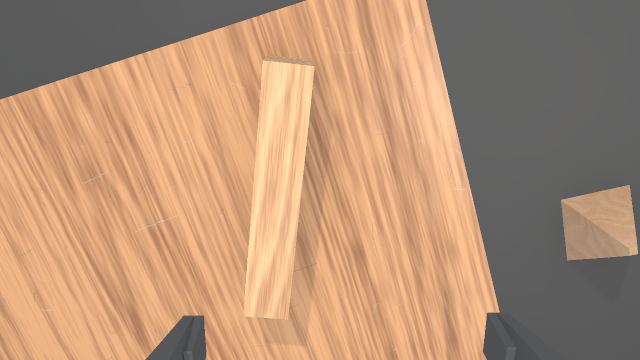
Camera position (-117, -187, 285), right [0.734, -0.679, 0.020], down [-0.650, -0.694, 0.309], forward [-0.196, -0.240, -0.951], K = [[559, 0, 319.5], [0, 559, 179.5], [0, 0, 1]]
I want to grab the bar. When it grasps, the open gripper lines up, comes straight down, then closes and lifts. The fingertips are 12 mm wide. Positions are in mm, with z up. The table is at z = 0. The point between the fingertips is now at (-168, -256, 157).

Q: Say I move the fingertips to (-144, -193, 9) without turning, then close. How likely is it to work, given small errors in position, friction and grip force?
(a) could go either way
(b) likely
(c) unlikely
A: a
